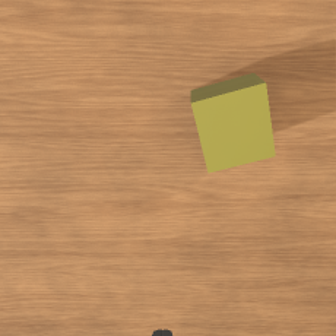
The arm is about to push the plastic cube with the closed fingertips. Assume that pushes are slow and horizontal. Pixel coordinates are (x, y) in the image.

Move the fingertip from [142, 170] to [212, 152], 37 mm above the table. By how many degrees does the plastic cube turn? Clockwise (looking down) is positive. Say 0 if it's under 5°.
-9
